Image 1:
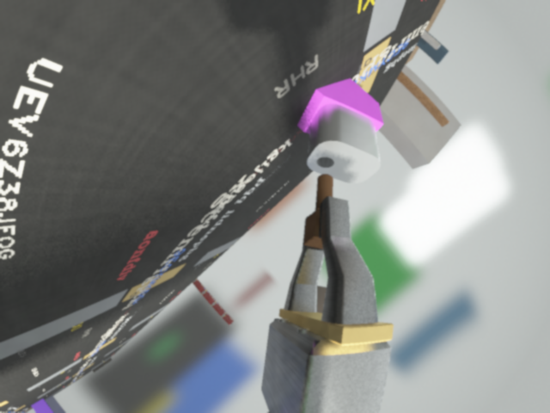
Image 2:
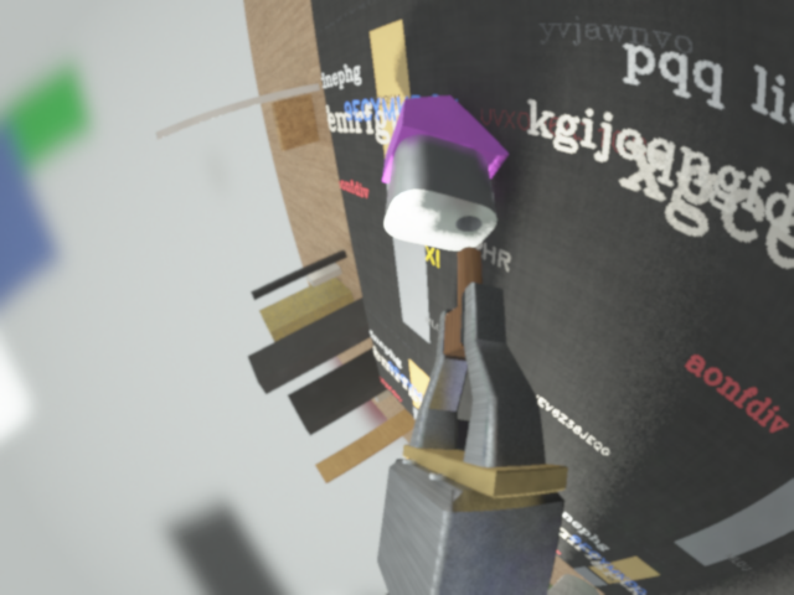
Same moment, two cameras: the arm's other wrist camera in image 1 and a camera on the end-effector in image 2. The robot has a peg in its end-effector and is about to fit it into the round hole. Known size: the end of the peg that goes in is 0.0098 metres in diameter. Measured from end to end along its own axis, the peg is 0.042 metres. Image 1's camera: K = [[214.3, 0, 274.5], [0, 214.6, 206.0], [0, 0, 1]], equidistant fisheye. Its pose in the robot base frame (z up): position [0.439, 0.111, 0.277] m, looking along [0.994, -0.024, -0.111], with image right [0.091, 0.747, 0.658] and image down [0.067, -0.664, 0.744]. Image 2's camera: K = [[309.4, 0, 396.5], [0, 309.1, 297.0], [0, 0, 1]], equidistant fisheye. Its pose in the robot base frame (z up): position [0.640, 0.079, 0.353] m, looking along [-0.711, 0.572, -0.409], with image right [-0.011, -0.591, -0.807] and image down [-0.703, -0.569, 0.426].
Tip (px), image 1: (325, 176)
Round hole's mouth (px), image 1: (325, 162)
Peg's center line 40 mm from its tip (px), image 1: (321, 239)
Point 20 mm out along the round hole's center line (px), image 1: (323, 189)
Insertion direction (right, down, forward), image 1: [0.17, -0.90, 0.41]
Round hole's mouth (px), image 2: (468, 224)
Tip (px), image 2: (469, 250)
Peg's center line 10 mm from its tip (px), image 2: (469, 272)
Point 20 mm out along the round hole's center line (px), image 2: (471, 264)
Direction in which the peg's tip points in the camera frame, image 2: [0.07, -0.93, 0.35]
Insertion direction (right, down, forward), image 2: [0.06, -0.92, 0.40]
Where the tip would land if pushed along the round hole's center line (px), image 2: (467, 226)
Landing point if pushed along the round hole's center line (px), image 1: (326, 161)

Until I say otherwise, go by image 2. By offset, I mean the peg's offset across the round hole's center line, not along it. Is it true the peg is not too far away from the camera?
No

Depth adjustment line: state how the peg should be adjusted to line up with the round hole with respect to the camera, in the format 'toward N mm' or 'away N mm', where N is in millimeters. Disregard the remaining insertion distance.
toward 1.6 mm

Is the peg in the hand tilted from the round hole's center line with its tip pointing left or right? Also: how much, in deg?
Right, 1 deg

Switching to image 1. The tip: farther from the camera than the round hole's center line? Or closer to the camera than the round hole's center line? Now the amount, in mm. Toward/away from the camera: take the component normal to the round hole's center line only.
Closer, 1.7 mm

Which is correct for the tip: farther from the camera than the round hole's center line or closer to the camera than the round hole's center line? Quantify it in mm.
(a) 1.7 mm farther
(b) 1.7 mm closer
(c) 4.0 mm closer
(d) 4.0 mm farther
b
